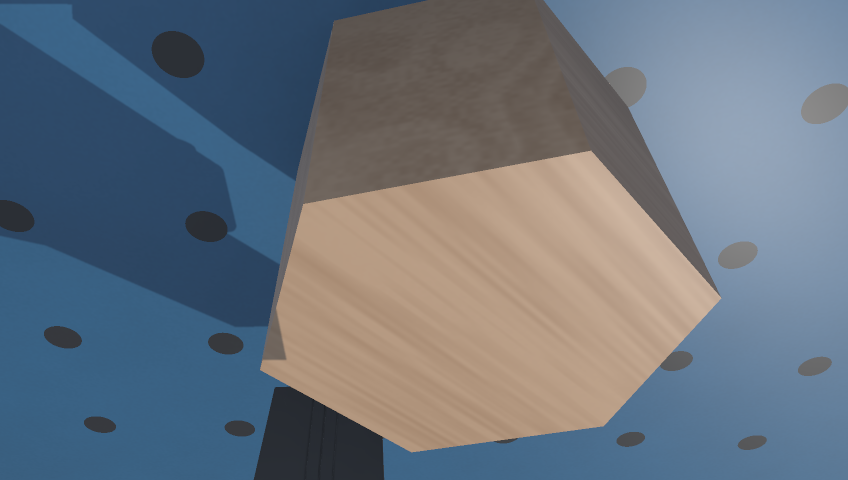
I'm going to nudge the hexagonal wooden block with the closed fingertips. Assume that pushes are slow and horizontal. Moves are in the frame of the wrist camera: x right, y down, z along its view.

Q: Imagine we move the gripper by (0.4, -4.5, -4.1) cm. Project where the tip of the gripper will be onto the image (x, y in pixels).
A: (317, 127)

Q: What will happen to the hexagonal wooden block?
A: It slides, and turns clockwise by about 35° (seen from above).

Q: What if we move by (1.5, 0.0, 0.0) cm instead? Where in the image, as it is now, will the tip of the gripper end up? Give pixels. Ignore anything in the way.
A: (406, 401)

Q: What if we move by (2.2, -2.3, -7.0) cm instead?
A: (473, 336)

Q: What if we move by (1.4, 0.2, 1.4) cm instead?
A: (405, 395)

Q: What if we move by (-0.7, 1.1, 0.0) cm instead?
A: (294, 461)
